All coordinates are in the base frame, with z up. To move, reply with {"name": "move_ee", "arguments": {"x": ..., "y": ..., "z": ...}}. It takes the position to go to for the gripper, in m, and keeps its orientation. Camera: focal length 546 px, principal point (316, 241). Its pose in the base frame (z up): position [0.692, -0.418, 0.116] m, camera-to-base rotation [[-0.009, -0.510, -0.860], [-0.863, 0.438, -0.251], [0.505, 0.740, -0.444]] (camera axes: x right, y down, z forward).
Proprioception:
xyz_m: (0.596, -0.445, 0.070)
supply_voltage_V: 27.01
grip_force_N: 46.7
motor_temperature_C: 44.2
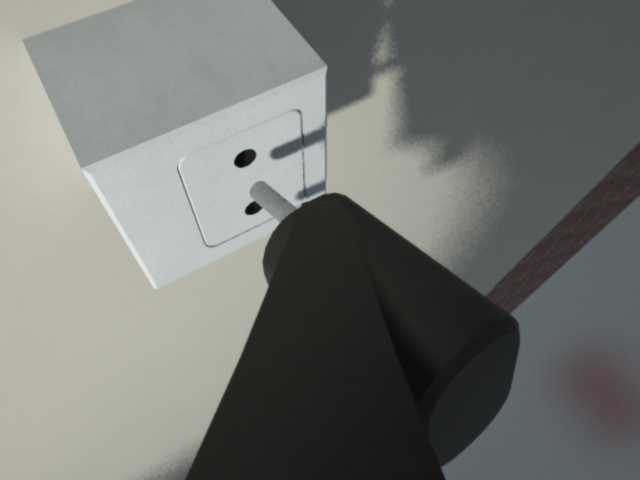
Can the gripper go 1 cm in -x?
{"name": "move_ee", "arguments": {"x": 0.586, "y": -0.445, "z": 0.070}}
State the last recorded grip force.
46.7 N
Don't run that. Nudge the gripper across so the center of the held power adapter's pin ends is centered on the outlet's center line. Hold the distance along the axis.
{"name": "move_ee", "arguments": {"x": 0.596, "y": -0.446, "z": 0.070}}
